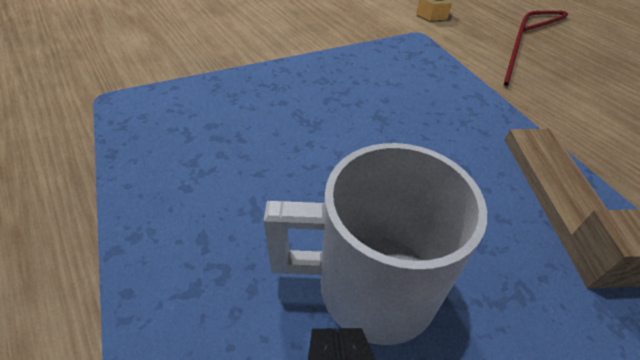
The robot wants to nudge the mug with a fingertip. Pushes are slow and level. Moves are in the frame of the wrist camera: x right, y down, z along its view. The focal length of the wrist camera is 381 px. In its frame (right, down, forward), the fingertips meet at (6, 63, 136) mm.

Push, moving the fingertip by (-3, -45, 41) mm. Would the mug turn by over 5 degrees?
Yes.

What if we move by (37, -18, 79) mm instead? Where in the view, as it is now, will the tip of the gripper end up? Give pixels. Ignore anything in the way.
(396, 258)

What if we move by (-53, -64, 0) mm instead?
(188, 176)

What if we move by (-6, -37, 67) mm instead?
(319, 228)
